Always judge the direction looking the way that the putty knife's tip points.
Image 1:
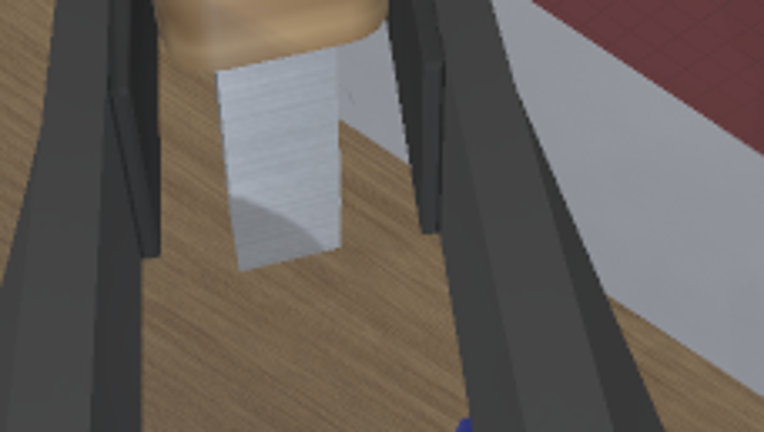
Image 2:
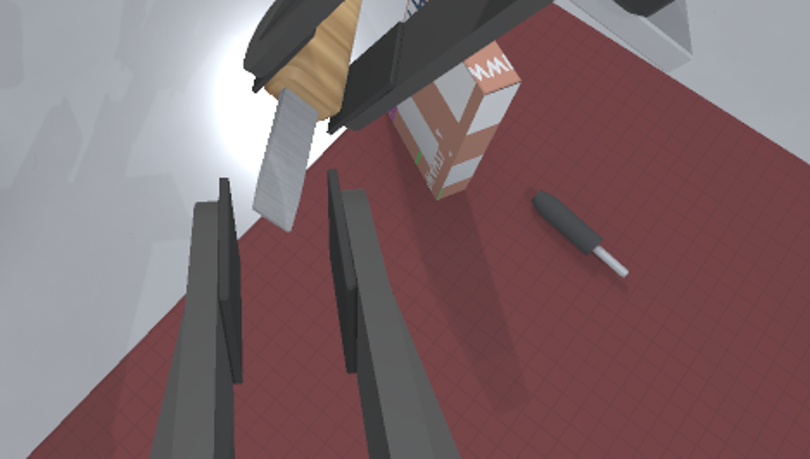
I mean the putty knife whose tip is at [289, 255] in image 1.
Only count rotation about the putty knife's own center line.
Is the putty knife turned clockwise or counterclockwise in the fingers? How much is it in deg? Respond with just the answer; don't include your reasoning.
11 degrees counterclockwise
